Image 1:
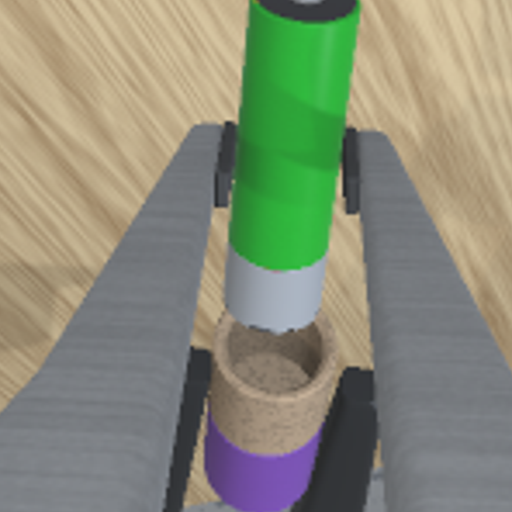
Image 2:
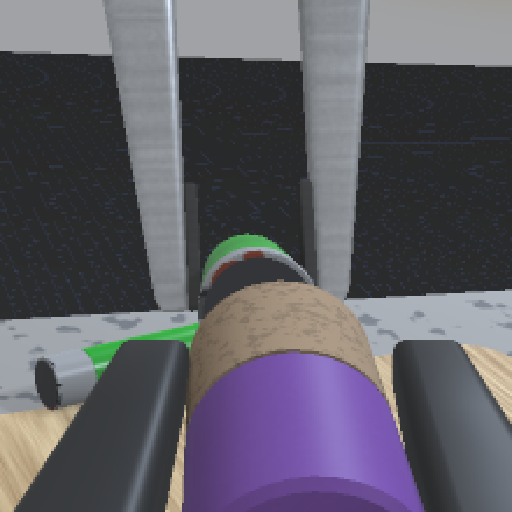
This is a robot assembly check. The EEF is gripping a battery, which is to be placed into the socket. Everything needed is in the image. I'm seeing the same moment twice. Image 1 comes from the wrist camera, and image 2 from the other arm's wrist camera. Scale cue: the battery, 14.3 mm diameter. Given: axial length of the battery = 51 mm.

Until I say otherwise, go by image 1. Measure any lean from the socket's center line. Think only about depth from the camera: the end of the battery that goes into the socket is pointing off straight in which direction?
Toward the camera
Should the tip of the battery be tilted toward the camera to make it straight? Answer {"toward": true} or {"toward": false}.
{"toward": false}
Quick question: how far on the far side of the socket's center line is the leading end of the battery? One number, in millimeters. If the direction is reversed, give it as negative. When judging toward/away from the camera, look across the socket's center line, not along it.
-0.9
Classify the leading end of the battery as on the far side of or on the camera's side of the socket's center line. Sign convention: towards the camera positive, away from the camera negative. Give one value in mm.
0.9
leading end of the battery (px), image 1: (271, 300)
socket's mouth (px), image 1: (275, 342)
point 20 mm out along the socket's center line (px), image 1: (286, 268)
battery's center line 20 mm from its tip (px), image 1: (284, 188)
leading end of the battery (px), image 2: (259, 312)
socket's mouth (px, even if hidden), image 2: (279, 365)
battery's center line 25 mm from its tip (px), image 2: (252, 293)
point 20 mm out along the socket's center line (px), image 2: (269, 295)
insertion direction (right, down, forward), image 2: [0.07, 0.36, -0.93]
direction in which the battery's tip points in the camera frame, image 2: [0.07, 0.08, -0.99]
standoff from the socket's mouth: 12.6 mm
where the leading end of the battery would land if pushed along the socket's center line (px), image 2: (264, 359)
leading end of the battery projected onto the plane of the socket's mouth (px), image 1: (265, 346)
